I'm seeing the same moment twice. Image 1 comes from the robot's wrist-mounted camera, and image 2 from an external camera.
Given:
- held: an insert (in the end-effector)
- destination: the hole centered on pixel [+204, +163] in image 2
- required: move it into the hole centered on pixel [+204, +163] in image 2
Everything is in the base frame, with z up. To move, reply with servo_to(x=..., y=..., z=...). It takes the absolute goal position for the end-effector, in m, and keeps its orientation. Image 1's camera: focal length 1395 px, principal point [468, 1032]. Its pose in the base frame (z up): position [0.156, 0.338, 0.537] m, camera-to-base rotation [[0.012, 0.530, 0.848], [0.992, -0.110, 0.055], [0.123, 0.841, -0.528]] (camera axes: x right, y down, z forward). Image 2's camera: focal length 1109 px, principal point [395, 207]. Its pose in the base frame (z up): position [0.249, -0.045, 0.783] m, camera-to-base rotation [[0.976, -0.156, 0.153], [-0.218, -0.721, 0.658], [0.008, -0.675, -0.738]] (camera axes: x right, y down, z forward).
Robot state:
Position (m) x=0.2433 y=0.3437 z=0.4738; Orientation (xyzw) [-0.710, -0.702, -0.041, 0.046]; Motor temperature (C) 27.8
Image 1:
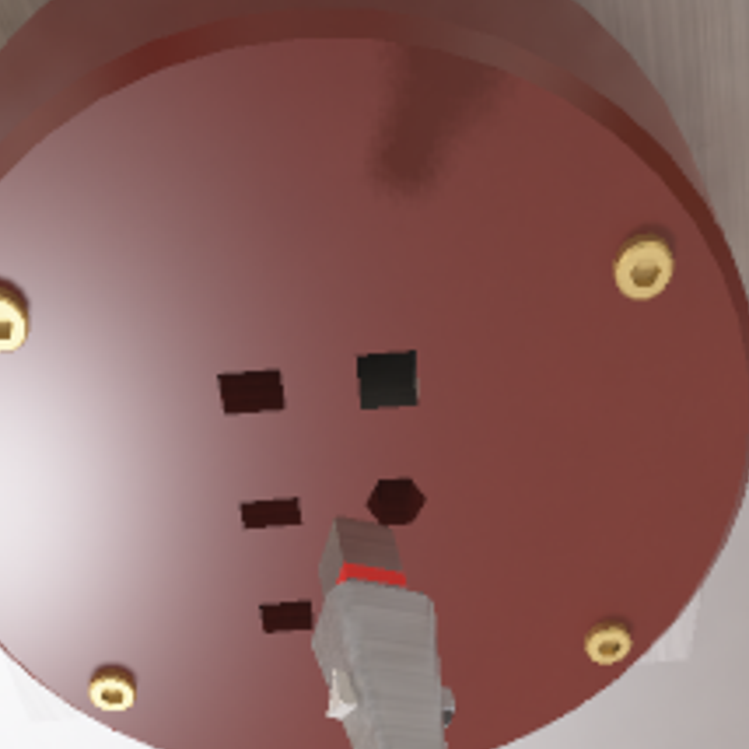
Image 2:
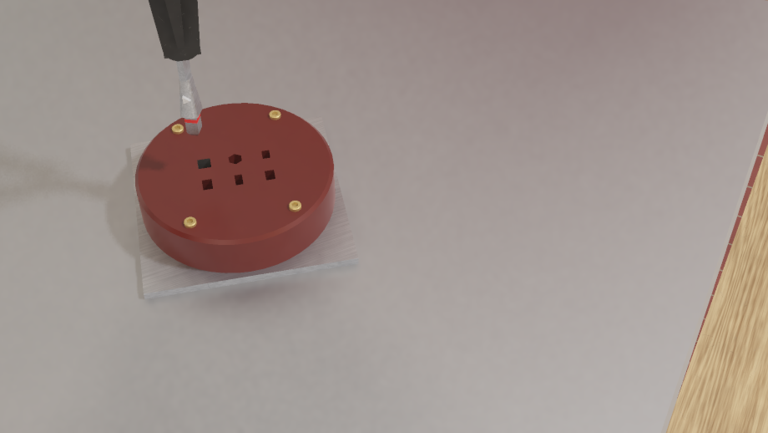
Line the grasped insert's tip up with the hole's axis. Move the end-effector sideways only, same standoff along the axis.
servo_to(x=0.2450, y=0.3495, z=0.4738)
